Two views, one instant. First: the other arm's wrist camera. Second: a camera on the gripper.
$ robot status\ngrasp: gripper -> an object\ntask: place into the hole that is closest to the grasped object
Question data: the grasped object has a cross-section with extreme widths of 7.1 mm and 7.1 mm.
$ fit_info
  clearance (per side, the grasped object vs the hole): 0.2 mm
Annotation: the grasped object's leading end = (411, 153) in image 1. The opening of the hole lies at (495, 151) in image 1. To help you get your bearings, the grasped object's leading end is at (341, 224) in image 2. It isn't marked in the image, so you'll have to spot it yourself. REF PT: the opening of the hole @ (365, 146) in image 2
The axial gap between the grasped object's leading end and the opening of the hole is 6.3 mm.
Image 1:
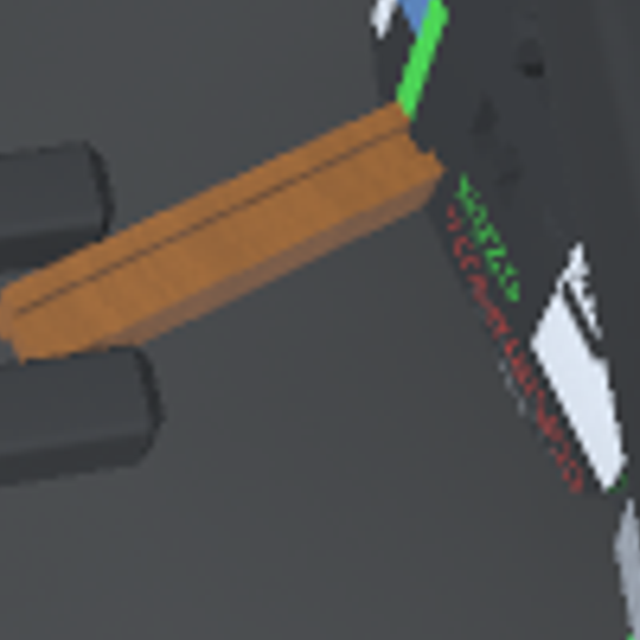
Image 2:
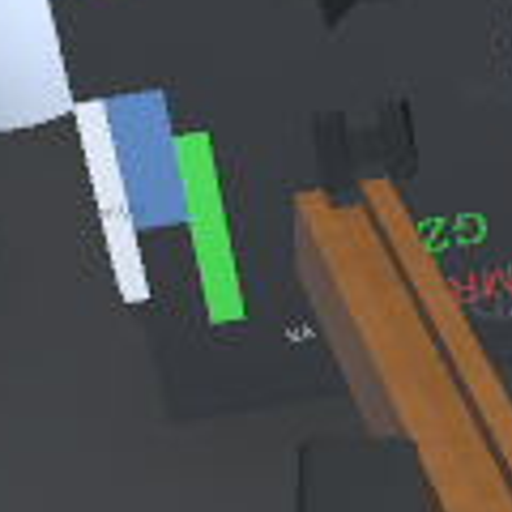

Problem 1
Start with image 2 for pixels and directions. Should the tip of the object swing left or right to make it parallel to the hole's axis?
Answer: Right
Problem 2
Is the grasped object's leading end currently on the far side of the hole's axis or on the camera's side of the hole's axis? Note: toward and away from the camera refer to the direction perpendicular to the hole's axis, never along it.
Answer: Far side
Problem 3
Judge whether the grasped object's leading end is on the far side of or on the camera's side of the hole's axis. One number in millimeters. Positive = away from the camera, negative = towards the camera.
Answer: 1.9
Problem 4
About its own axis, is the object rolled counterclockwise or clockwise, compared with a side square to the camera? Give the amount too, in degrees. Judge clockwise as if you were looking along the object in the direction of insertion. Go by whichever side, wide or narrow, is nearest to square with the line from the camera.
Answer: 20.3 degrees clockwise
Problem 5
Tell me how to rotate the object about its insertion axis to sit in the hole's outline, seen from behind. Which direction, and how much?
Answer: Counterclockwise, 6.6 degrees
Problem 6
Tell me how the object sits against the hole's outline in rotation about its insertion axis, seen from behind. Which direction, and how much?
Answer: Clockwise, 6.6 degrees
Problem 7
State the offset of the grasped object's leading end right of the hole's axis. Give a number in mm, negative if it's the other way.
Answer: -3.0
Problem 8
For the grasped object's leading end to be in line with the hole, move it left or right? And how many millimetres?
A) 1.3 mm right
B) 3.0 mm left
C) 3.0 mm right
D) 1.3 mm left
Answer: C
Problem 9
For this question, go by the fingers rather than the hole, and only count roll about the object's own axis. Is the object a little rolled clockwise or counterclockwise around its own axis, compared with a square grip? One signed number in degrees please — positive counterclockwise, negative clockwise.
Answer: 0.3
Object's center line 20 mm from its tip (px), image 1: (214, 247)
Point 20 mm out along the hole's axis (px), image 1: (281, 210)
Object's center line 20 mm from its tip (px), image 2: (428, 398)
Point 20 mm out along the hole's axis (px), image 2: (403, 319)
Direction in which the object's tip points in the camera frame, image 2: [-0.30, -0.59, 0.75]
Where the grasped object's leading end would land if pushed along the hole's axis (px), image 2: (331, 174)
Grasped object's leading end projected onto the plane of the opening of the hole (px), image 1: (476, 135)
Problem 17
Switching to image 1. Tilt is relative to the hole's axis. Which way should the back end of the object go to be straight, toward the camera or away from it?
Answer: Away from the camera, by 4.2°.
